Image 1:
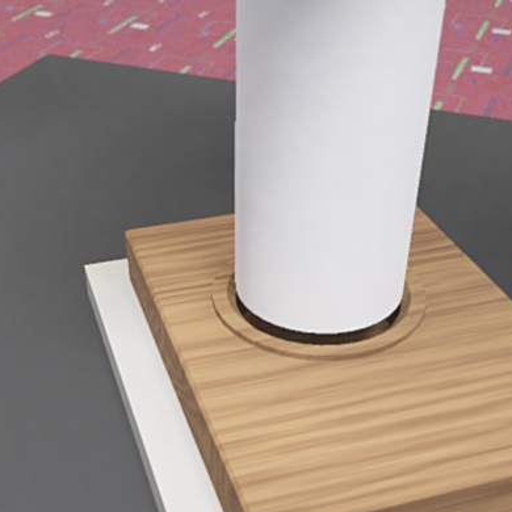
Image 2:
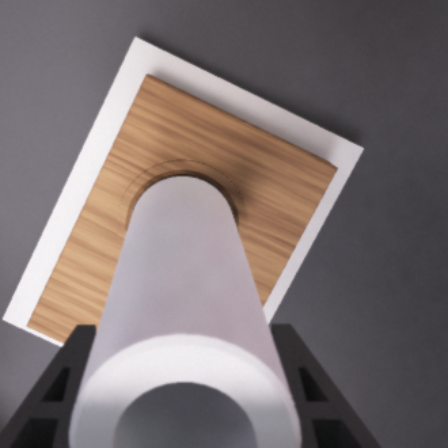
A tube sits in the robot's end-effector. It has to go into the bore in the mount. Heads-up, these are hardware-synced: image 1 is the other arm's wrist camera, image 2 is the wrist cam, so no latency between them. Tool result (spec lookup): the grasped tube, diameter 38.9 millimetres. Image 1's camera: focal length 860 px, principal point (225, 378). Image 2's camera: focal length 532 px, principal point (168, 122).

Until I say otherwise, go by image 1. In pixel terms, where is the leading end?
(318, 284)
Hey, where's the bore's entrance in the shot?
(318, 290)
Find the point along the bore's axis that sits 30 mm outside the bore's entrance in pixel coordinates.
(326, 172)
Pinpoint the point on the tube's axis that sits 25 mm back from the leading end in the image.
(325, 186)
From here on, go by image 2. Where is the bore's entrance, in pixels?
(182, 225)
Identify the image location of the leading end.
(182, 226)
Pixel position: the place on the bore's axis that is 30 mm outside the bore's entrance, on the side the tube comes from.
(182, 255)
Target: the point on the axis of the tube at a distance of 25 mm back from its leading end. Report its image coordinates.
(182, 251)
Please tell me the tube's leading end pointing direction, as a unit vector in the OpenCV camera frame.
[0.02, -0.13, 0.99]
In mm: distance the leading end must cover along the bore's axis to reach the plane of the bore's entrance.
1.8 mm
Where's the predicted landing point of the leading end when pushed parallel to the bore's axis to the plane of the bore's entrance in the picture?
(182, 225)
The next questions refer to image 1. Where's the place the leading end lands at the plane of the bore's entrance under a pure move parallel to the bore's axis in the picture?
(318, 290)
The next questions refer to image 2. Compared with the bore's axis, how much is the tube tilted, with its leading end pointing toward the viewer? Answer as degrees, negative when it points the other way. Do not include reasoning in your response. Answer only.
0
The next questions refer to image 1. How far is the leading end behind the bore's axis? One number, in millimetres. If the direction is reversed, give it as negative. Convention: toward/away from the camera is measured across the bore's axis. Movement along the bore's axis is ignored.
0.0
